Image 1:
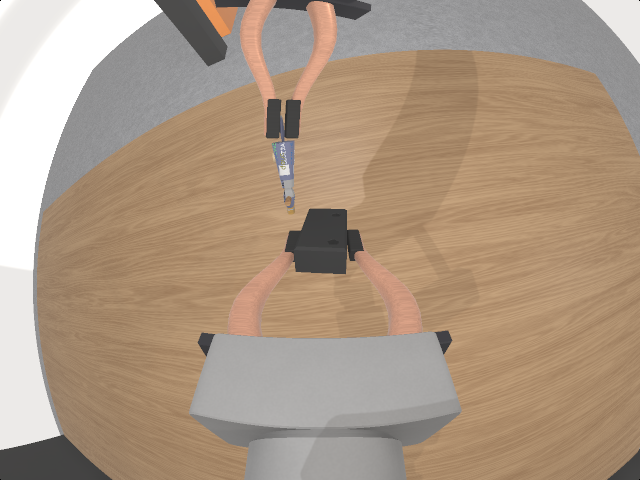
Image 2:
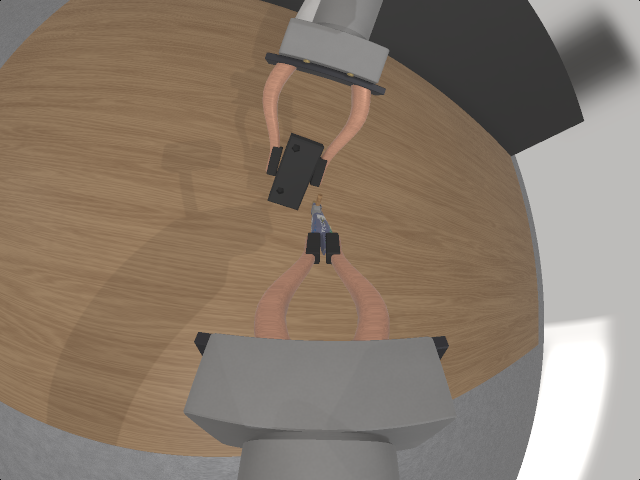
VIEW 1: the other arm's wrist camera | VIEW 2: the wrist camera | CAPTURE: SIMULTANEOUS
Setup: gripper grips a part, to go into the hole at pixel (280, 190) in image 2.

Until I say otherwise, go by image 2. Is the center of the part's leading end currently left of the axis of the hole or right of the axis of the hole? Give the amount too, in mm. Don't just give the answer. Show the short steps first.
Leading end at [314, 203], hole at [280, 190]
Gap along the axis ≈ 0.3 mm
Pushed straight in, it lands at [314, 202]
Its miss has a component of 35.3 px right
Scale that way ≈ 1.16 px/mm
Offset = 35.3 / 1.16 = 30.4 mm
Answer: Right, 30.4 mm

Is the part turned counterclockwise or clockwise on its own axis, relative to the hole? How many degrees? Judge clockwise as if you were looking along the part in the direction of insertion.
Unclear from this view: probably between 24 degrees clockwise and 13 degrees counterclockwise. A closer look or another angle would help.

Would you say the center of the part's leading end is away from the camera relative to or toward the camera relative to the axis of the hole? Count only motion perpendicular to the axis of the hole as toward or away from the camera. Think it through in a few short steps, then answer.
Image 2: leading end at [314, 203], hole at [280, 190]
Image 1: leading end at [291, 213], hole at [335, 214]
Let g be the gap along the axis, d the offset away from image 2's camera, and s the offset to the right in image 2
s ≈ 30.3 mm
In image 2 it looks 4.2 mm out along the axis: 0.4 g + 0.9 d - 0.16 s = 4.2
In image 1 it looks 0.9 mm out along the axis: 0.92 g + 0.37 d - 0.1 s = 0.9
Solving: g = 0.3 mm, d = 9.9 mm
Answer: Away

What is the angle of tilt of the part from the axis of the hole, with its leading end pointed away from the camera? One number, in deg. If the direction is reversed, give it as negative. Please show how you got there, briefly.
If it were straight, the part would be seen about 26° from end-on
It's seen about 28° from end-on
Its rear end leans 28 - 26 = 2° away from the camera, so its leading end points toward the camera
Answer: -2

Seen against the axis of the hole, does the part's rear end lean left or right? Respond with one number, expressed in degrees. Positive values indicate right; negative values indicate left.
3

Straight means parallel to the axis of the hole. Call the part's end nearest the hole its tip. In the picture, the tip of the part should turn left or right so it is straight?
right
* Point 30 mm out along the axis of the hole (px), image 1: [336, 172]
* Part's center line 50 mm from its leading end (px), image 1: [283, 142]
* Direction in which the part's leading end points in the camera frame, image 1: [0.07, 0.89, 0.45]
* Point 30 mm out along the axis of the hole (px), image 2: [276, 206]
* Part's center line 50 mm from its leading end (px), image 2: [321, 236]
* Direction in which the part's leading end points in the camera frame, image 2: [-0.11, -0.59, 0.80]
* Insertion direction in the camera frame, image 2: [-0.06, -0.56, 0.83]
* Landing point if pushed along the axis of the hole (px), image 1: [291, 213]
